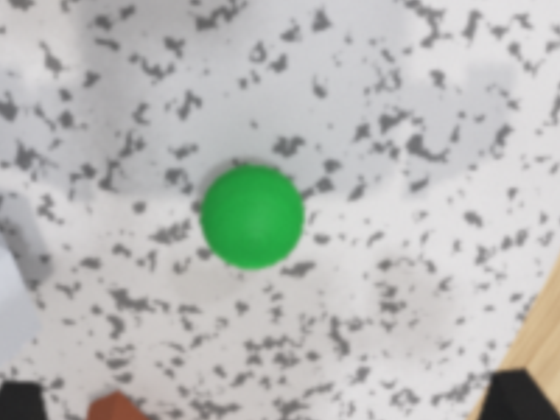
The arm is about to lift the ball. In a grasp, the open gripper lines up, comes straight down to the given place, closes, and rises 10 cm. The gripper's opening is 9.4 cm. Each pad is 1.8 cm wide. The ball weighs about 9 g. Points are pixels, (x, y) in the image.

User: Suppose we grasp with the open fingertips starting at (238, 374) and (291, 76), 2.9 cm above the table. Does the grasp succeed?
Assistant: No.
